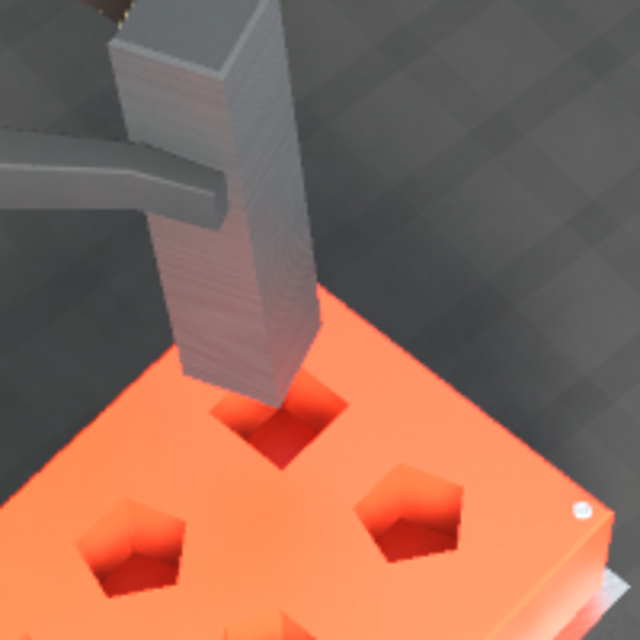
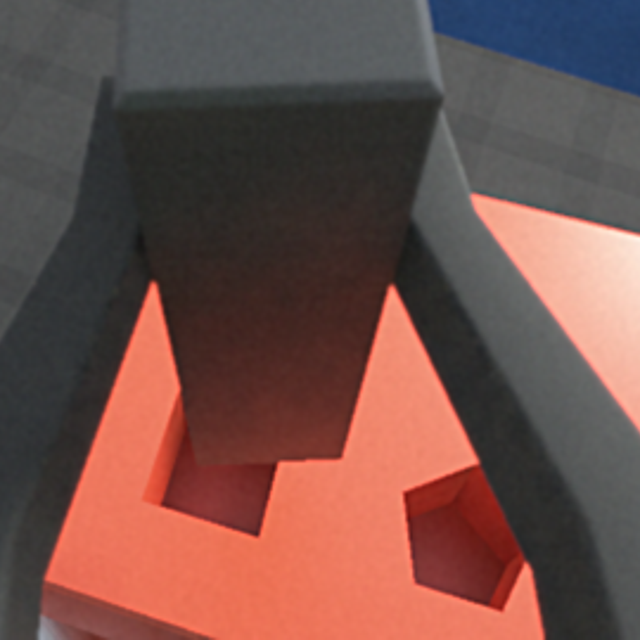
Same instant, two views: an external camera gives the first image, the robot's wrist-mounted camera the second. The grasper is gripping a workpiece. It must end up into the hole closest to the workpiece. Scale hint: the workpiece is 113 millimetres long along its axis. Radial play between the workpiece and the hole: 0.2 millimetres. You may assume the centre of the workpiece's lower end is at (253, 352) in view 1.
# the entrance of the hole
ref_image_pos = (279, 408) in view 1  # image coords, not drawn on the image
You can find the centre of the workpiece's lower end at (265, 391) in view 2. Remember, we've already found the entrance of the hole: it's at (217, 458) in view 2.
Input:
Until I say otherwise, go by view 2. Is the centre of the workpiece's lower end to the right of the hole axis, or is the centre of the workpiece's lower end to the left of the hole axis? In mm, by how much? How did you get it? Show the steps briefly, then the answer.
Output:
Tip at (265, 391), hole at (217, 458)
Gap along the axis ≈ 38.6 mm
Pushed straight in, it lands at (260, 460)
Its miss has a component of 42.9 px right
Scale that way ≈ 4.85 px/mm
Offset = 42.9 / 4.85 = 8.8 mm
Answer: 8.8 mm right
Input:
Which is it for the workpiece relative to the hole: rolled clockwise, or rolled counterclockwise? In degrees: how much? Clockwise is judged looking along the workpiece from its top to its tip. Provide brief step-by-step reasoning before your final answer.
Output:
Across its tip, its midline runs from (202, 393) to (329, 389)
Matched to the hole, that would run from (205, 373) to (328, 409)
So it's rolled about 18° counterclockwise
Answer: 18° counterclockwise
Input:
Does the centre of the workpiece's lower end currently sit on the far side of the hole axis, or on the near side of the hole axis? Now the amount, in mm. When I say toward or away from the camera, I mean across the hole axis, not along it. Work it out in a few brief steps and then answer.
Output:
View 2: tip at (265, 391), hole at (217, 458)
View 1: tip at (253, 352), hole at (279, 408)
Let g be the gap along the axis, d the offset away from view 2's camera, and s the offset to the right in view 2
s ≈ 8.8 mm
In view 2 it looks 10.6 mm out along the axis: 0.29 g + 0.95 d - 0.07 s = 10.6
In view 1 it looks 13.0 mm out along the axis: 0.5 g - 0.46 d - 0.73 s = 13.0
Solving: g = 38.8 mm, d = 0.0 mm
Answer: 0.0 mm
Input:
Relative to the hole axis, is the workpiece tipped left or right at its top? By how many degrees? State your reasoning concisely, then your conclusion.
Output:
Tip at (265, 391)
50 mm back along its center line: (267, 279)
If it were straight, that would be at (276, 255)
The difference has a component of 9.3 px left
At about 7.46 px/mm, that's 9.3 / 7.46 = 1.2 mm
Its top leans asin(1.2 / 50) = 1° that way, so its tip points right
Answer: 1° left
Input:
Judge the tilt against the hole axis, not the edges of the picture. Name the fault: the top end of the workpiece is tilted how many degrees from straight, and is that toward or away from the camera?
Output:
4 degrees toward the camera
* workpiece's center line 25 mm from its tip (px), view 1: (241, 288)
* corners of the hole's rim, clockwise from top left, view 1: (207, 411), (276, 346), (350, 404), (282, 471)
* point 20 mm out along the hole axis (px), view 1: (275, 365)
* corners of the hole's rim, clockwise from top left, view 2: (180, 385), (290, 418), (259, 538), (141, 500)
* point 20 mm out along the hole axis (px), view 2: (216, 425)
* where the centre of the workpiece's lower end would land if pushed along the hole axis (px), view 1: (261, 436)
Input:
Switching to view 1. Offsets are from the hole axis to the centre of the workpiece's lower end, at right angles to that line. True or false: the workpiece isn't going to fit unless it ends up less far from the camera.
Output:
False
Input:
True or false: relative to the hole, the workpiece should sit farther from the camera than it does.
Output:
True
